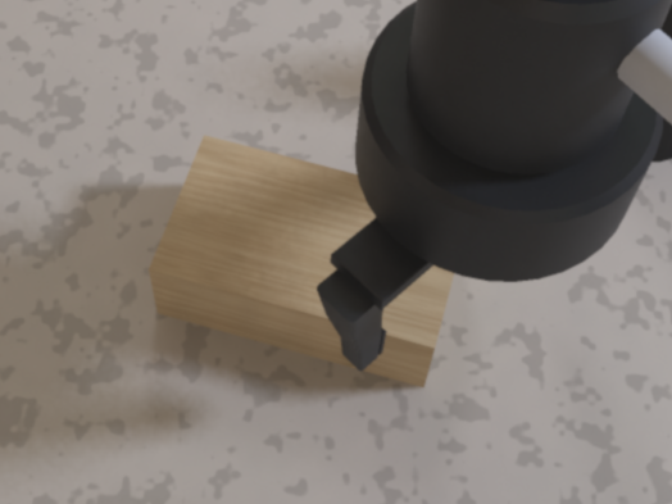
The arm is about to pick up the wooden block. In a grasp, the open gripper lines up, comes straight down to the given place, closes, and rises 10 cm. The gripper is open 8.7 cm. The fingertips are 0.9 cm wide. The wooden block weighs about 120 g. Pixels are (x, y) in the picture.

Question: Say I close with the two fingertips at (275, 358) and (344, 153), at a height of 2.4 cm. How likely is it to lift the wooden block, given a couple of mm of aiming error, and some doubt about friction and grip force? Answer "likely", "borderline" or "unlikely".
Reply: likely
